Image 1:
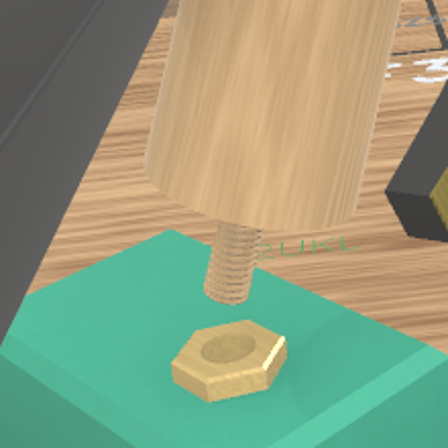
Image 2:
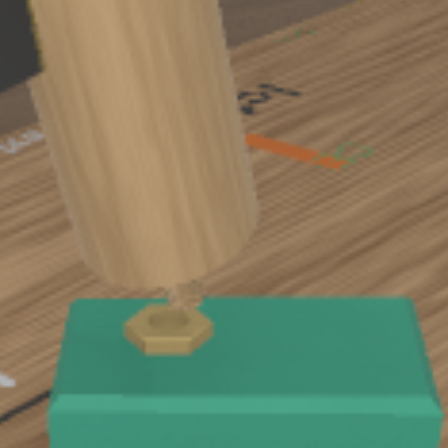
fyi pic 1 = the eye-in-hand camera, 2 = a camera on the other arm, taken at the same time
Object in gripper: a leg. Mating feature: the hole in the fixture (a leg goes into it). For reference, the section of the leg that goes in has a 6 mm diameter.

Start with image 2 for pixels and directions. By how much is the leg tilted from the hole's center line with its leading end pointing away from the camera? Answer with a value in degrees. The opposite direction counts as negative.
+15.1
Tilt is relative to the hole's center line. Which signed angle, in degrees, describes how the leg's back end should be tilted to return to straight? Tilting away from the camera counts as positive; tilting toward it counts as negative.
+15.1°
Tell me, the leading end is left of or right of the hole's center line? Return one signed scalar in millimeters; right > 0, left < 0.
+3
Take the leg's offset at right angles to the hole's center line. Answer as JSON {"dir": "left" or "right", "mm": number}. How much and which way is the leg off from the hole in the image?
{"dir": "right", "mm": 3}
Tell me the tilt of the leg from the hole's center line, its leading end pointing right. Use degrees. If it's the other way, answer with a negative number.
+11.2
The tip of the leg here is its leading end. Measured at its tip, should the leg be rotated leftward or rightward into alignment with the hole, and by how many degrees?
Leftward, 11.2°
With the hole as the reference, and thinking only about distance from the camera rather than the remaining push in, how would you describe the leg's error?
Closer to the camera than the target
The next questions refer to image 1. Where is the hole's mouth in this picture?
(228, 347)
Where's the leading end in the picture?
(225, 293)
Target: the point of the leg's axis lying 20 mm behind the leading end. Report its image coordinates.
(259, 144)
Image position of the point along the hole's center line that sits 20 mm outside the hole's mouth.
(209, 195)
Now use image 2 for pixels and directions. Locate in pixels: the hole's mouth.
(168, 320)
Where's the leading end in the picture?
(186, 299)
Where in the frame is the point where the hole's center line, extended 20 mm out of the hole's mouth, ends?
(168, 204)
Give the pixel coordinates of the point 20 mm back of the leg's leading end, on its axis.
(160, 199)
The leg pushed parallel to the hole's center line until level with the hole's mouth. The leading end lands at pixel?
(186, 328)
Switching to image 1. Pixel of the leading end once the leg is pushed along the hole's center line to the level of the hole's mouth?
(230, 331)
